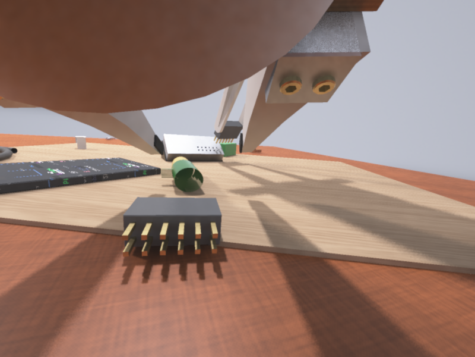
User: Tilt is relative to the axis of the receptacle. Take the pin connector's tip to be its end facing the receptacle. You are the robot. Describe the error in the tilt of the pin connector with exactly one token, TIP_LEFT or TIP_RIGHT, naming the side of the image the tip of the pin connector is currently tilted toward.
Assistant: TIP_LEFT
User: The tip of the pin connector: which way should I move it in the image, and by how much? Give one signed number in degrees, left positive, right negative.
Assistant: -5°
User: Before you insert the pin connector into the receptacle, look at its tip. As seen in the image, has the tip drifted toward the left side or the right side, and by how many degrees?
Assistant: The left side, 5 degrees
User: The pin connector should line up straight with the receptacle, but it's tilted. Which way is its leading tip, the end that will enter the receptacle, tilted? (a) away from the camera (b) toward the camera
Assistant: b
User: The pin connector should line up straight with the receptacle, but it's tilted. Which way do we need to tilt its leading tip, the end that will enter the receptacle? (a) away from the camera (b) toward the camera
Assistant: a
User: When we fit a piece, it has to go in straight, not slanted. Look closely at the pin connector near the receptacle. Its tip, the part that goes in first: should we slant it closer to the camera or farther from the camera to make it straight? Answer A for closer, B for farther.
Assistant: B
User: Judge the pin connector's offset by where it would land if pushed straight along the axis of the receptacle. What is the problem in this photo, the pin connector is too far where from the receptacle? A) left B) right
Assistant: B
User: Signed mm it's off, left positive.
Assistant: -14 mm
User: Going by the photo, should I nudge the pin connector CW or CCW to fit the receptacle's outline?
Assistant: Nudge it 14° CW.
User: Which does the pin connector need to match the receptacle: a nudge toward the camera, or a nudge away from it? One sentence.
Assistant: It needs a nudge toward the camera.
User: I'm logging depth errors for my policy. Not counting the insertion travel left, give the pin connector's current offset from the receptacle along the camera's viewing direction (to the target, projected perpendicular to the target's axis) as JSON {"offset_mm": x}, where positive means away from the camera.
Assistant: {"offset_mm": 19}
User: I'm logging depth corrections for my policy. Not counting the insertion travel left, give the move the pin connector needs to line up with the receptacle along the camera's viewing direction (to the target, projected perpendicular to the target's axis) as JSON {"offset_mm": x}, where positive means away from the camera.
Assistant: {"offset_mm": -19}
